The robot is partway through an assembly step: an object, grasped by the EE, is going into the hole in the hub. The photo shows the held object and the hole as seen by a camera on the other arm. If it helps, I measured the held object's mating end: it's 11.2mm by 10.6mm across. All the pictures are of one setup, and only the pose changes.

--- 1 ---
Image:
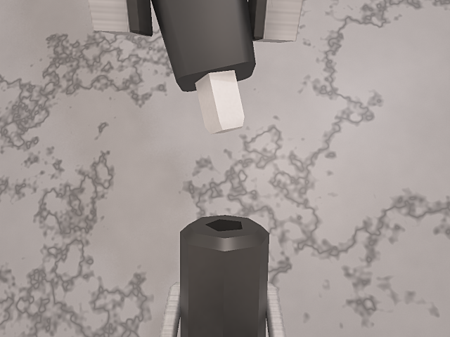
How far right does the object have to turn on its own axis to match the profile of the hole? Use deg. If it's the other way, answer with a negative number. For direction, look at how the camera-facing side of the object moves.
-0.9
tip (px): (228, 130)
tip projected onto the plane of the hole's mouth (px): (226, 230)
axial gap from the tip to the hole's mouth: 28.0 mm

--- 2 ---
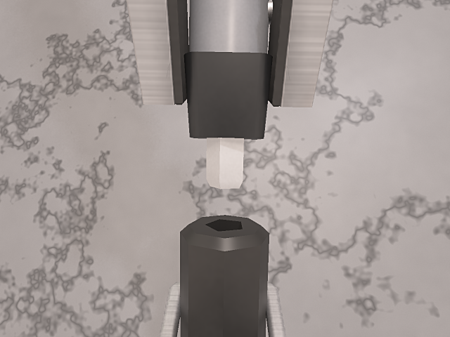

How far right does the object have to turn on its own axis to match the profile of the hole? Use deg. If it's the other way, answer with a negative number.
0.0
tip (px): (225, 186)
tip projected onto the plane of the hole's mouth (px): (225, 224)
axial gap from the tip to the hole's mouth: 11.8 mm

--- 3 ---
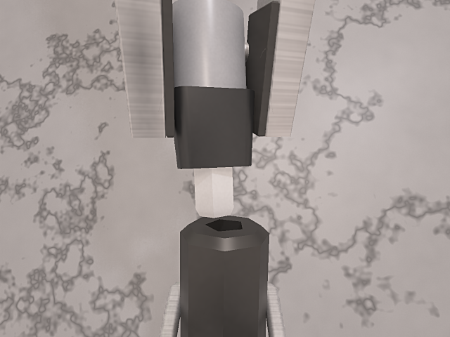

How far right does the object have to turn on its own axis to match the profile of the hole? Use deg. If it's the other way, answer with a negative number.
-16.0
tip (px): (215, 214)
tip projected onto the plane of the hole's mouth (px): (215, 224)
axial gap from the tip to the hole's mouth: 3.2 mm

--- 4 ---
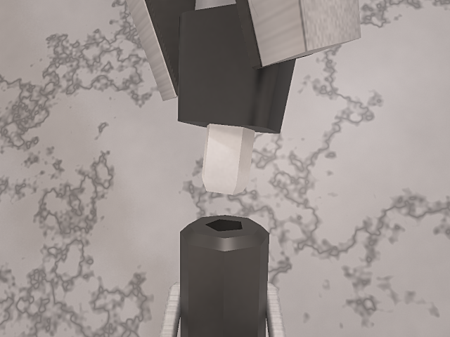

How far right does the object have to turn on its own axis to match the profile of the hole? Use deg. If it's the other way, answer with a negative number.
26.7
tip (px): (222, 190)
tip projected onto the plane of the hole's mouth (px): (221, 248)
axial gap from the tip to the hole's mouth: 13.8 mm
